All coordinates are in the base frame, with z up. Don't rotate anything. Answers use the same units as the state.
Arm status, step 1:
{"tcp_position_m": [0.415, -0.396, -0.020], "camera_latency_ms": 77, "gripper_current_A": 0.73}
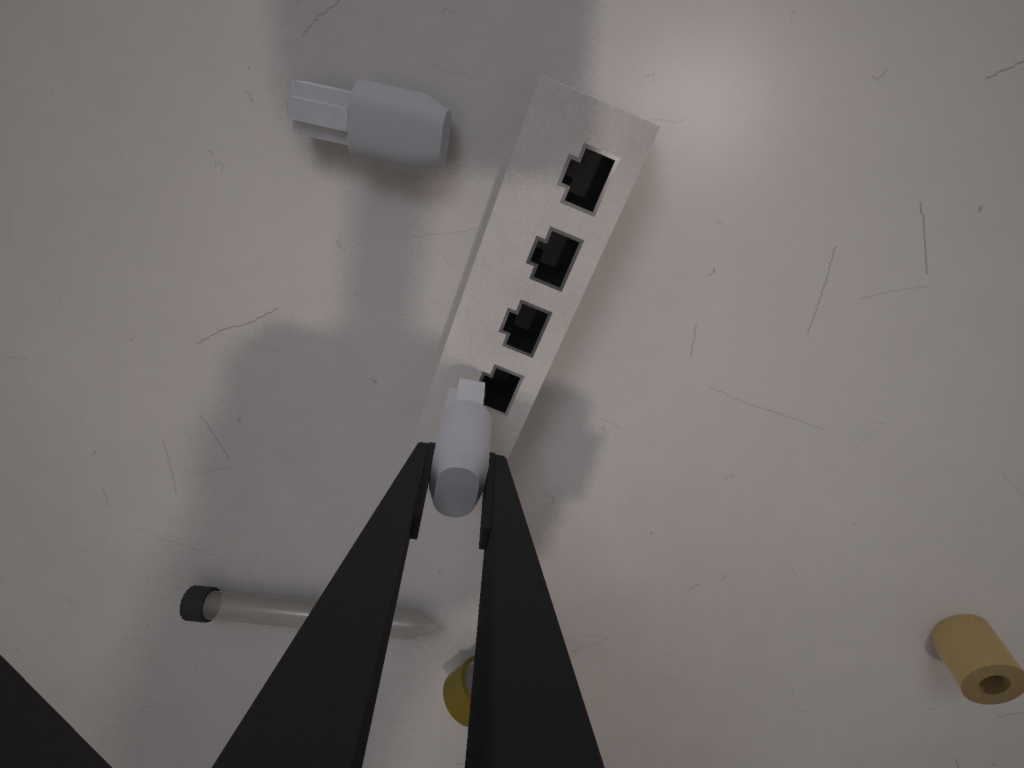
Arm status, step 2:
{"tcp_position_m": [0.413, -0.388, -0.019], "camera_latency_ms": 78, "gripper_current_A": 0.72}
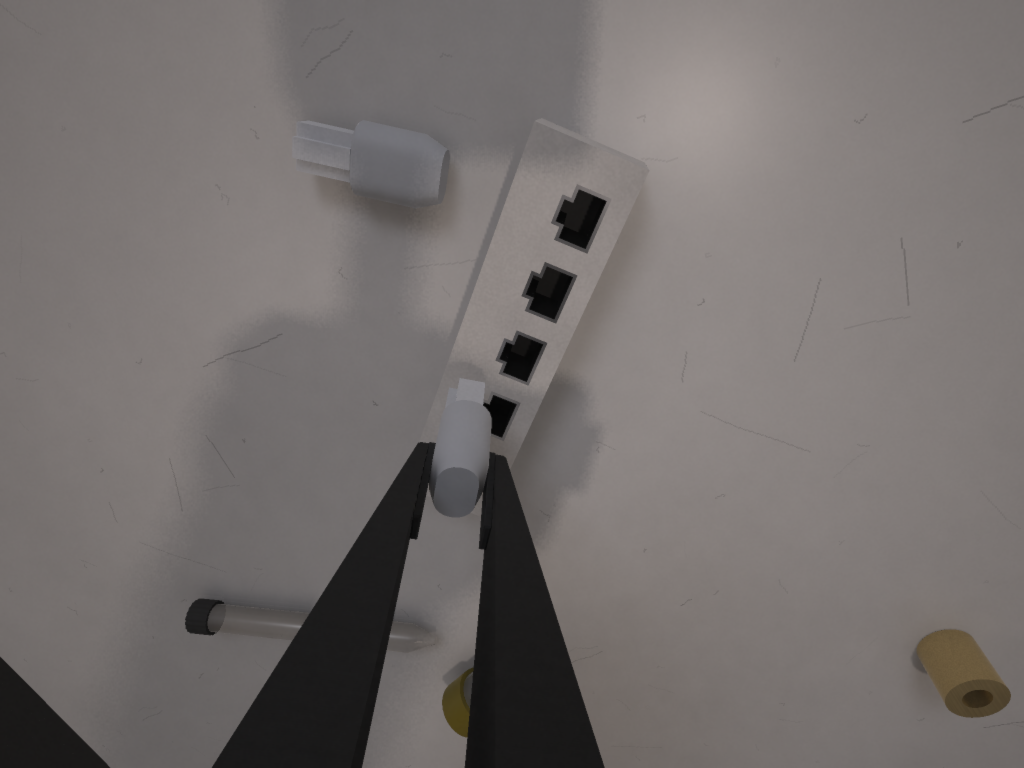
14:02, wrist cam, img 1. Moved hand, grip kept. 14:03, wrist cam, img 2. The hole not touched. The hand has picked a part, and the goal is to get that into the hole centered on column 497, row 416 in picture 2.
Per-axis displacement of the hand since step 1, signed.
[-0.002, 0.008, 0.001]
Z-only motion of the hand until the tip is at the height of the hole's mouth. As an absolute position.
[0.413, -0.388, -0.029]
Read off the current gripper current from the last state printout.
0.72 A
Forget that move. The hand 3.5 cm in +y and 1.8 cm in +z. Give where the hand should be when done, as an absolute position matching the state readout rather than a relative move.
[0.413, -0.353, -0.001]
